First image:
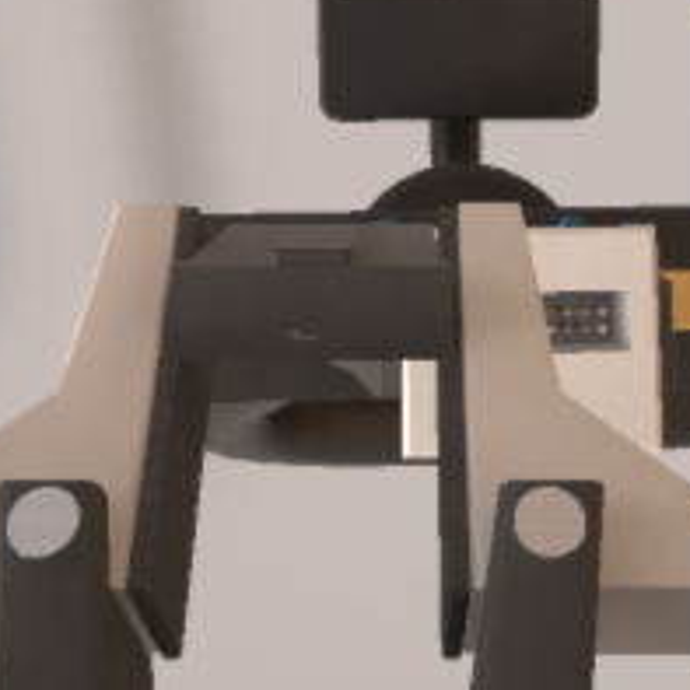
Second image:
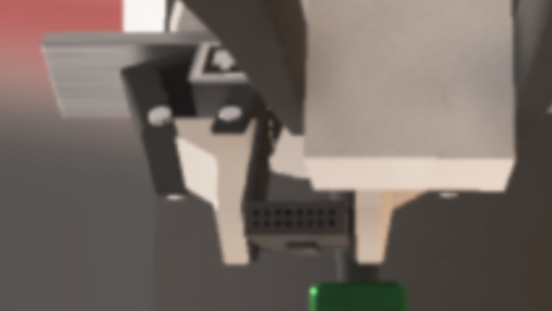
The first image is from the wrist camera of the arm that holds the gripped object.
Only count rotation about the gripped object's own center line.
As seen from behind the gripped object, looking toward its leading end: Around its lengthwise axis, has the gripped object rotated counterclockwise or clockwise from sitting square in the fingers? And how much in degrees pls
0°
